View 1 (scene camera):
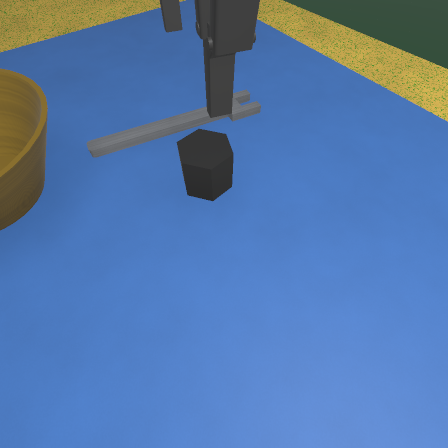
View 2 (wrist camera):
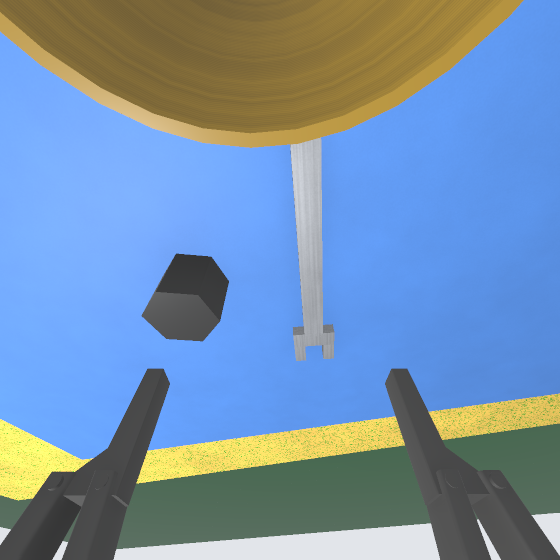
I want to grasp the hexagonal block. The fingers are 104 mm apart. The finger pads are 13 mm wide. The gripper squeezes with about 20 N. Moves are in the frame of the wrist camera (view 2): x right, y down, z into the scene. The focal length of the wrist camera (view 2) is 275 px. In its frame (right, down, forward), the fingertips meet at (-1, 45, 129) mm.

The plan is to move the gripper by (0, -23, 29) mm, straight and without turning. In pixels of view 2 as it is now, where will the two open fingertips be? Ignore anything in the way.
(187, 319) and (368, 319)

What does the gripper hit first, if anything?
The hexagonal block
